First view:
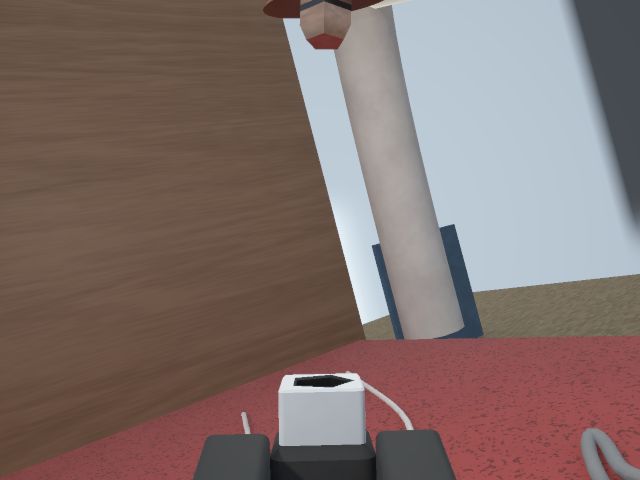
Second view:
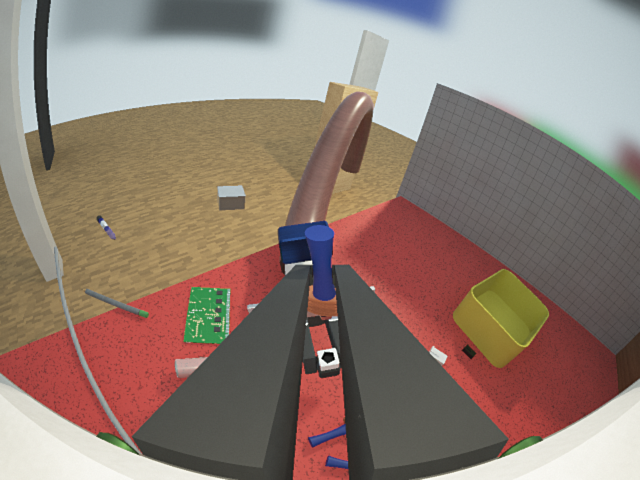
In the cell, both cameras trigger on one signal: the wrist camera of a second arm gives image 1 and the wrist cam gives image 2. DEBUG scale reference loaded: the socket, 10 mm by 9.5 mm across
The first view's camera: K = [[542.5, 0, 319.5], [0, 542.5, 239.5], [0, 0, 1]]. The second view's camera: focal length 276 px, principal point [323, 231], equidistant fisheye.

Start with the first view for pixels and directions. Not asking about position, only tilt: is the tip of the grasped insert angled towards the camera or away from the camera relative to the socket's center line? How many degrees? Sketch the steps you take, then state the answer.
If it were straight, the grasped insert would be seen about 113° from end-on
It's seen about 115° from end-on
Its back end leans 115 - 113 = 2° away from the camera, so its tip points towards the camera
So: Towards, 2 degrees

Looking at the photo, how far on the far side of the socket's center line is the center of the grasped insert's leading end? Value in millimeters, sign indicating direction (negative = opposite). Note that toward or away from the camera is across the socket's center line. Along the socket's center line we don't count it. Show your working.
The first view: tip at [325, 42], socket at [321, 381]
The second view: tip at [325, 315], socket at [328, 357]
Let g be the gap along the axis, d the offset away from the first view's camera, and s the offset to the right in the first view
s ≈ 2.1 mm
In the first view it looks 58.7 mm out along the axis: 0.98 g + 0.2 d = 58.7
In the second view it looks 23.8 mm out along the axis: 0.41 g - 0.89 d - 0.2 s = 23.8
Solving: g = 59.8 mm, d = 0.3 mm
So: 0.3

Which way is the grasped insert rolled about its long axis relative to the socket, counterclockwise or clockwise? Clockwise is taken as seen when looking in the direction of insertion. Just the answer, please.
Clockwise

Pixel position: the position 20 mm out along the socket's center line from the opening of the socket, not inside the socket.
[318, 264]

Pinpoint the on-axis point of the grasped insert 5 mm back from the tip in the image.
[326, 15]

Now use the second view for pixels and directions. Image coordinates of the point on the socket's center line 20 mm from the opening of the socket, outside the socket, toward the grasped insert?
[328, 345]

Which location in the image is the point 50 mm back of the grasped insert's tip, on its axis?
[321, 255]

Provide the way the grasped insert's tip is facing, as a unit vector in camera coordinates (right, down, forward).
[0.05, 0.74, 0.67]

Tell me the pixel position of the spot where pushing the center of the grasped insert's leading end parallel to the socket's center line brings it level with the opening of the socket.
[325, 358]

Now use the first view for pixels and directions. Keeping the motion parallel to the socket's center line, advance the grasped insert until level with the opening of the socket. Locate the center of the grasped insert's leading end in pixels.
[333, 380]

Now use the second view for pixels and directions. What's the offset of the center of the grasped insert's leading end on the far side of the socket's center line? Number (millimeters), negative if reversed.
-0.9

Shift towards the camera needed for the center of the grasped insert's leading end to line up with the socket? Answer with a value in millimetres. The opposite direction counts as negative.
-0.9
